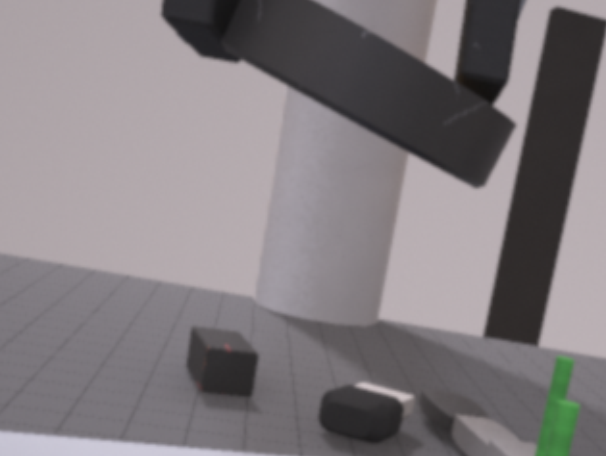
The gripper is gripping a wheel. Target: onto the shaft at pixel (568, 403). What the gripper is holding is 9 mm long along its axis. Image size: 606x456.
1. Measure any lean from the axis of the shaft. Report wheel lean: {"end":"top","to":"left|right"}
{"end":"top","to":"right"}
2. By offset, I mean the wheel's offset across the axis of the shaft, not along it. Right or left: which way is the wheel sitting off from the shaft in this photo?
left
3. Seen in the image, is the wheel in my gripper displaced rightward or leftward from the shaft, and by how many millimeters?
Leftward, 34 mm
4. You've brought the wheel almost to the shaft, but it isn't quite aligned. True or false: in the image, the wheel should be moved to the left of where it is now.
False
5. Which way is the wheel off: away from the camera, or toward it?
toward
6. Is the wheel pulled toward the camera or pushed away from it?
pulled
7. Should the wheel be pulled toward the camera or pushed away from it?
pushed
